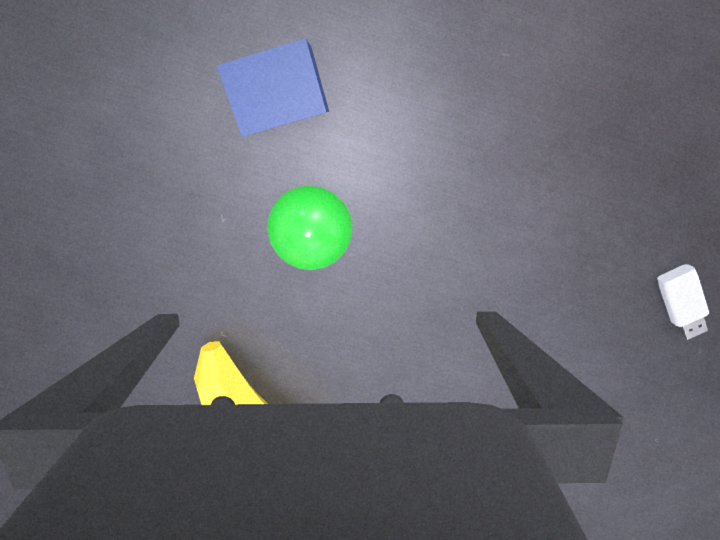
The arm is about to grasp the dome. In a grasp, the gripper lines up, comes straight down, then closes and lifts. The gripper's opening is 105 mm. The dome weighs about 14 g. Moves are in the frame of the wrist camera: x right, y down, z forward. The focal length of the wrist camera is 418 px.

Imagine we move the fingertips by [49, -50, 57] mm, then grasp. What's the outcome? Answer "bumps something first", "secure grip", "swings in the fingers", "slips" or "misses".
bumps something first

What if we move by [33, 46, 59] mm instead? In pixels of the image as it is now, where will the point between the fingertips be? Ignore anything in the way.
[403, 398]

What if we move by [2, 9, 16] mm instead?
[337, 336]

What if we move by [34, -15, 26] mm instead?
[414, 273]

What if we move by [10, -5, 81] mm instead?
[357, 291]
